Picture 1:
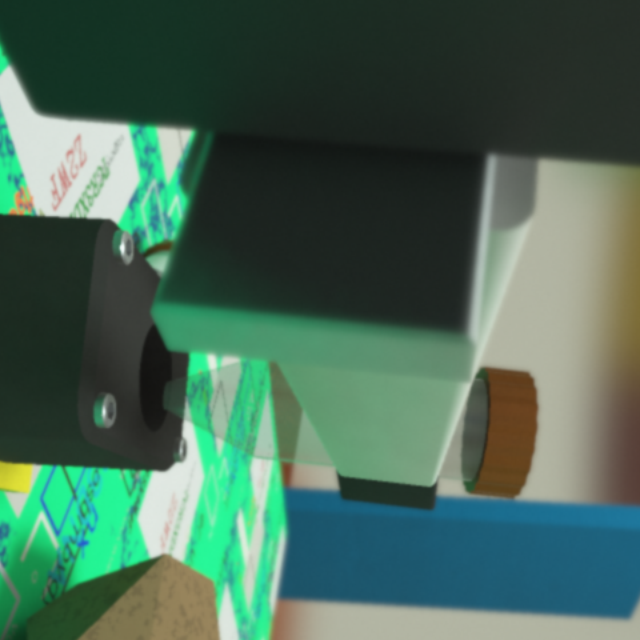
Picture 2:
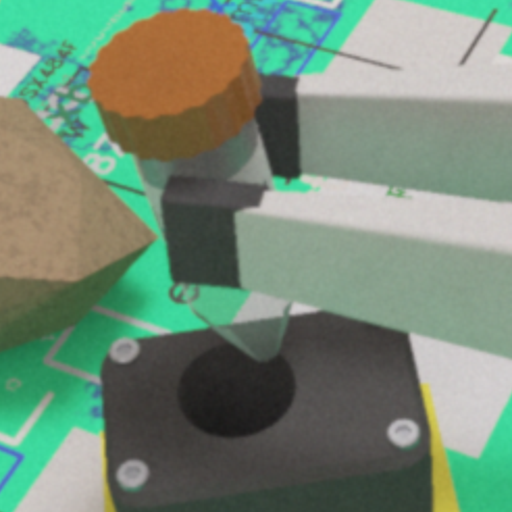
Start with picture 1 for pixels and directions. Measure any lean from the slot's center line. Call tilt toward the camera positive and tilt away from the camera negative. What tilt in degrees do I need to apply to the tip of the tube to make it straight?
-6°
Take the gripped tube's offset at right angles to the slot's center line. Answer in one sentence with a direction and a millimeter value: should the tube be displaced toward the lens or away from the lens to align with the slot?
It should be displaced 7.3 mm away from the lens.
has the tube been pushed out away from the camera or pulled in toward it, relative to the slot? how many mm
pulled in toward the camera, 7.3 mm
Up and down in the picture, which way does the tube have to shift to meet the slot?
Up
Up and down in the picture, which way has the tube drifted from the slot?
Down
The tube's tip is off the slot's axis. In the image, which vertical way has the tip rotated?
Up
